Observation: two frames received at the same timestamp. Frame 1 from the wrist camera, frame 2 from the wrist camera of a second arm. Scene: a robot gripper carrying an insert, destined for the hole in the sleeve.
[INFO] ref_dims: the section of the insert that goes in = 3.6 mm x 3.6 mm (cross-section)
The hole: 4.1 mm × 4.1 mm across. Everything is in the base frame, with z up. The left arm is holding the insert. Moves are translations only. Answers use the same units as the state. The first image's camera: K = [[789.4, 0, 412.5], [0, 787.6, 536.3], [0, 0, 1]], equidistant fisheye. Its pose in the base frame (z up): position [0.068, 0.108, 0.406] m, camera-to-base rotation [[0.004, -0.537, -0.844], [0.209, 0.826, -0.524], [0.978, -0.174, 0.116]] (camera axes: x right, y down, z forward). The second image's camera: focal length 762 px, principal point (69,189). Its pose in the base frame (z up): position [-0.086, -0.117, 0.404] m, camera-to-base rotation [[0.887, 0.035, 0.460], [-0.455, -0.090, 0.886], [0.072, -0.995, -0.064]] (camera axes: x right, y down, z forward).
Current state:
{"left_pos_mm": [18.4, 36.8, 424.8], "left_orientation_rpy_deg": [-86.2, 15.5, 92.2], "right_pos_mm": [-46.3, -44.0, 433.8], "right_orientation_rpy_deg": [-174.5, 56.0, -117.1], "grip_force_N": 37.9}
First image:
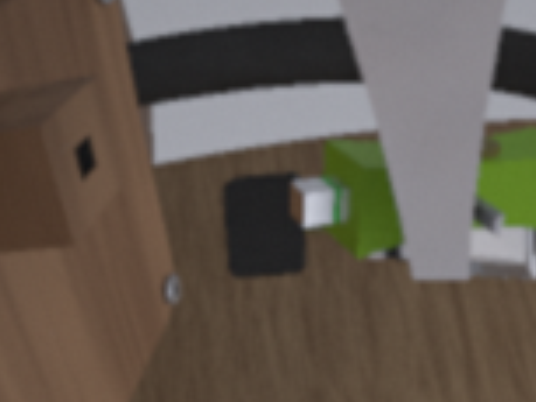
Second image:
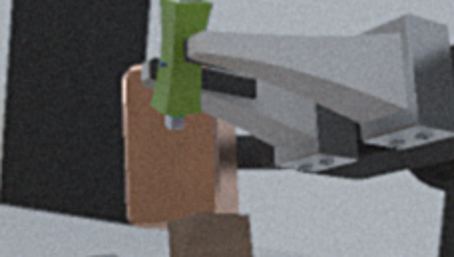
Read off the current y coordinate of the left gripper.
36.8

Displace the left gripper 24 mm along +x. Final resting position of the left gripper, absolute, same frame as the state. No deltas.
[42.4, 36.8, 424.8]
